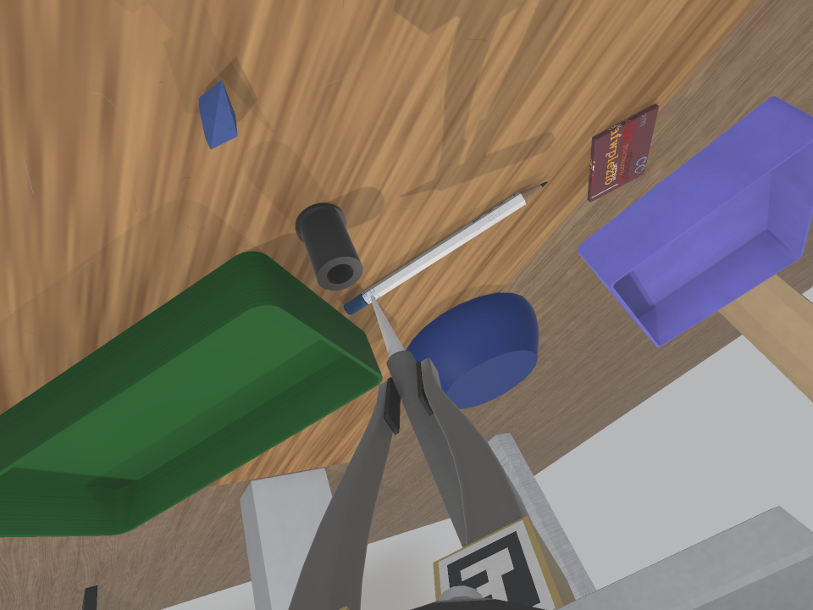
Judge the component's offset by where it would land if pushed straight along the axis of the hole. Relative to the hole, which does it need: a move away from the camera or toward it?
toward
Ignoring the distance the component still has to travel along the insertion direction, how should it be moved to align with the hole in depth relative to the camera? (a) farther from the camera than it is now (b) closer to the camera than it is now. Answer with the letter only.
b
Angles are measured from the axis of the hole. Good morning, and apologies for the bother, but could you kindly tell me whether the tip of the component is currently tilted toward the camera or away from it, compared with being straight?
Toward
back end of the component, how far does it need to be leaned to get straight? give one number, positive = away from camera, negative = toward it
-2.0°
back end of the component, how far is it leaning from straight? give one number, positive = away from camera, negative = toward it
+2.0°
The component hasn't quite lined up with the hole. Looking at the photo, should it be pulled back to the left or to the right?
It should be pulled back to the left.
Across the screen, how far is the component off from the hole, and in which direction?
9 mm to the right
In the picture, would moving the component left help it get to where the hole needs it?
Yes
